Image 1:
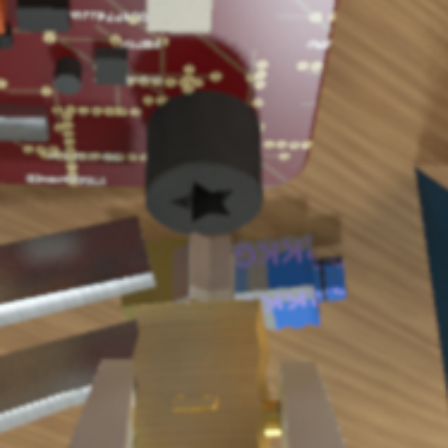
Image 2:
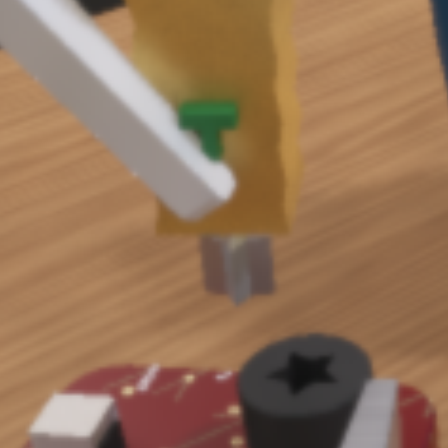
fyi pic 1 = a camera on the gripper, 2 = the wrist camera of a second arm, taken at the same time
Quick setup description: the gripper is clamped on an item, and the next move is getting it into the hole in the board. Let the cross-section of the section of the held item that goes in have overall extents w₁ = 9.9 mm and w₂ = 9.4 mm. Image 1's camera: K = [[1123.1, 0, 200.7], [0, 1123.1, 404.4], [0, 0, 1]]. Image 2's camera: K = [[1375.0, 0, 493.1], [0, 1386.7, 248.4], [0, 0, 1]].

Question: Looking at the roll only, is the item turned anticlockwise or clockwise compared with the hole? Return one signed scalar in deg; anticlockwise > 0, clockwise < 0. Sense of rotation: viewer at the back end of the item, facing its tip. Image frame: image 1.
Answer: 10
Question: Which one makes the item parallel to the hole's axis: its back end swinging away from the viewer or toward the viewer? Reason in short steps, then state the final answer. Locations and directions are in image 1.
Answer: Tip at (206, 247)
20 mm back along its center line: (204, 363)
If it were straight, that would be at (206, 359)
The difference has a component of 4.7 px away from the viewer
At about 3.37 px/mm, that's 4.7 / 3.37 = 1.4 mm
Its back end leans asin(1.4 / 20) = 4° that way, so its tip points toward the viewer
Answer: toward
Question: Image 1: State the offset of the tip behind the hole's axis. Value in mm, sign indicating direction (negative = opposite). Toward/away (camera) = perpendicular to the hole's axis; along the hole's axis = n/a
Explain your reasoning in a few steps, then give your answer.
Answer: Image 1: tip at (206, 247), hole at (204, 202)
Image 2: tip at (241, 286), hole at (304, 372)
Let g be the gap along the axis, d the offset away from image 1's camera, and s the offset to the right in image 1
s ≈ 0.3 mm
In image 1 it looks 6.8 mm out along the axis: 0.79 g + 0.61 d = 6.8
In image 2 it looks -6.9 mm across the axis (right is positive): 0.95 d + 0.32 s = -6.9
Solving: g = 14.3 mm, d = -7.4 mm
Answer: -7.4
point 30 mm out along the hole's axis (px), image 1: (204, 358)
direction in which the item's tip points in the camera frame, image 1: [0.01, -0.92, 0.40]
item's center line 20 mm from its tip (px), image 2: (229, 162)
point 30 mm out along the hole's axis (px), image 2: (277, 192)
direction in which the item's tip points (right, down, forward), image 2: [-0.02, 0.84, 0.55]
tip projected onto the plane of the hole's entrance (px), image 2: (255, 368)
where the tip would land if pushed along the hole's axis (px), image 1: (205, 174)
